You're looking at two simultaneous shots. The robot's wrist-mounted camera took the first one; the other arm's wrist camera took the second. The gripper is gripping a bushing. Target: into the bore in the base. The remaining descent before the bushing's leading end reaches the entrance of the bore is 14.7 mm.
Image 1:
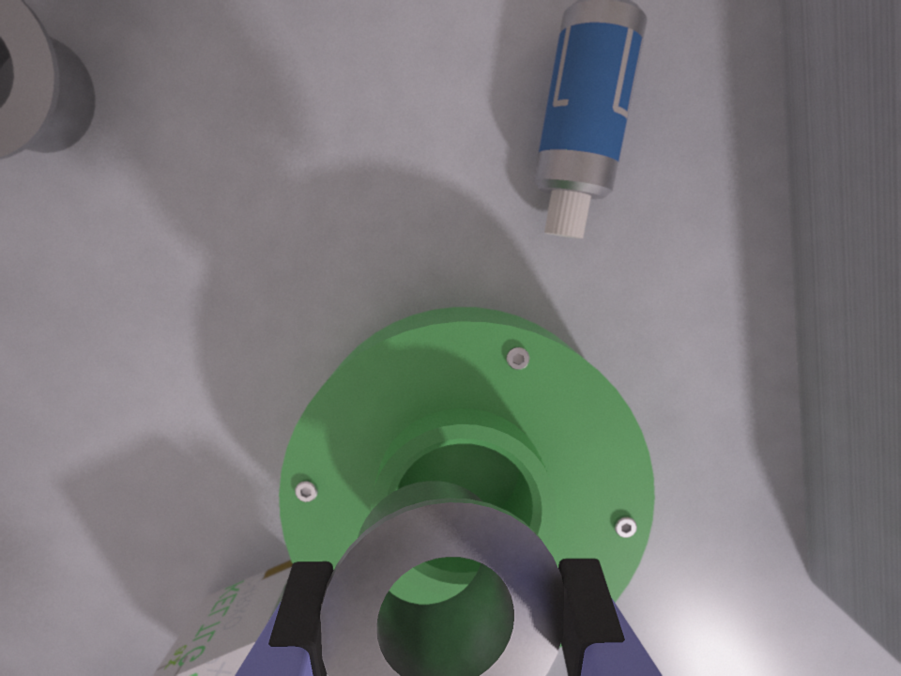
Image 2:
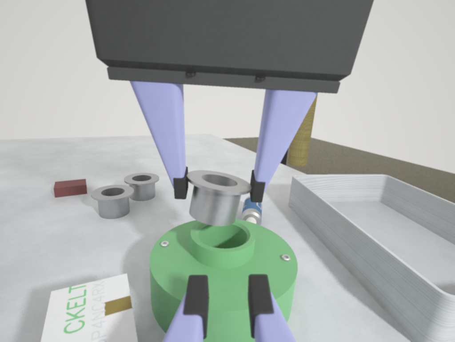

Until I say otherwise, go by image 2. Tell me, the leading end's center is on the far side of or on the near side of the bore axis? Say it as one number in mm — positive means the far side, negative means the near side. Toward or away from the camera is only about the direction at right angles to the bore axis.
-1.7

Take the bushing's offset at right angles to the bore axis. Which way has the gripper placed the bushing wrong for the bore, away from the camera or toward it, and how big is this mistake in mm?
Toward the camera, 1.7 mm.

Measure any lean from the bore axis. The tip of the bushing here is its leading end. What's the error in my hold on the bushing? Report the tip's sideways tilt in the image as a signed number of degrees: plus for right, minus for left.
-8°

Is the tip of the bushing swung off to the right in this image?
No.

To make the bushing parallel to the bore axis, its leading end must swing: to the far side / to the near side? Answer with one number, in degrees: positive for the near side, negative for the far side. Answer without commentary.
-4

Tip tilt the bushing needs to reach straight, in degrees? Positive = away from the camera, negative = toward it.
+4°

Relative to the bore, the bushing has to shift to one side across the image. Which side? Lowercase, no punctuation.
right

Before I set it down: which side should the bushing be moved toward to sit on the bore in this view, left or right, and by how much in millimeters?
Right, 8.3 millimeters
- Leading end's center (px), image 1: (429, 551)
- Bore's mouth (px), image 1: (463, 513)
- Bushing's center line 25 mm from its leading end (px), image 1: (446, 619)
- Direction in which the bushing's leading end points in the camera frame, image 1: [-0.15, -0.11, 0.98]
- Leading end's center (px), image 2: (212, 214)
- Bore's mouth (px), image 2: (223, 232)
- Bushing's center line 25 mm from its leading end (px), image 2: (219, 181)
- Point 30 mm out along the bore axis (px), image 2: (225, 194)
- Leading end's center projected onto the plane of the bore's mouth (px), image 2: (211, 233)
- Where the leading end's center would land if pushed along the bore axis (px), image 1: (430, 519)

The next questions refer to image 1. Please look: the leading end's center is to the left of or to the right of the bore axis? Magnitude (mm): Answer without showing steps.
Left, 8.3 mm

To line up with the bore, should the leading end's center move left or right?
Right
